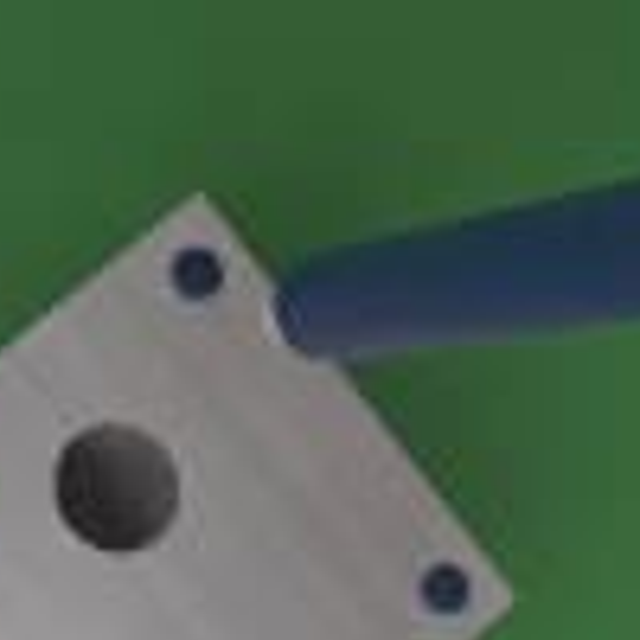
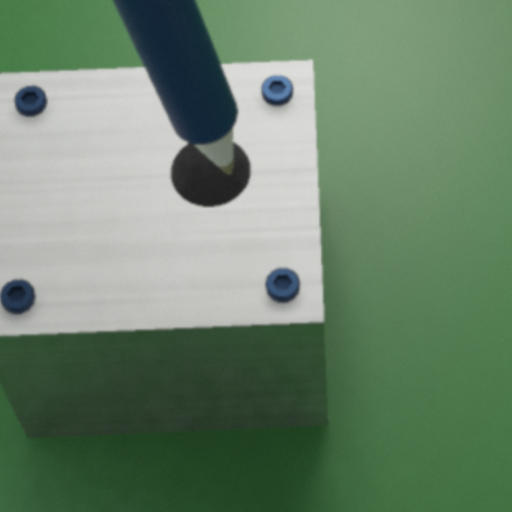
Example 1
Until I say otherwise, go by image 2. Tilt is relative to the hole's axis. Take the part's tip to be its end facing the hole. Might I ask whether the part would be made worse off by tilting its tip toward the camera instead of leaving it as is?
Yes

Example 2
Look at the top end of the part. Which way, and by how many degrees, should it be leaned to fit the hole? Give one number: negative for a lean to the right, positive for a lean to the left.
-8°

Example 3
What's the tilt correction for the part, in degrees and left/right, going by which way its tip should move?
8° left

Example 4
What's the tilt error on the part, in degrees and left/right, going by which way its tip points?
8° right

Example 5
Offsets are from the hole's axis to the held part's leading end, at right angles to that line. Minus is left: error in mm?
3 mm

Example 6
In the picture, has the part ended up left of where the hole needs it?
No

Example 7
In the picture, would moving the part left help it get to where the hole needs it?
Yes

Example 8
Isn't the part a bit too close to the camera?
Yes

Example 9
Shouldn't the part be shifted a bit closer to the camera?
No
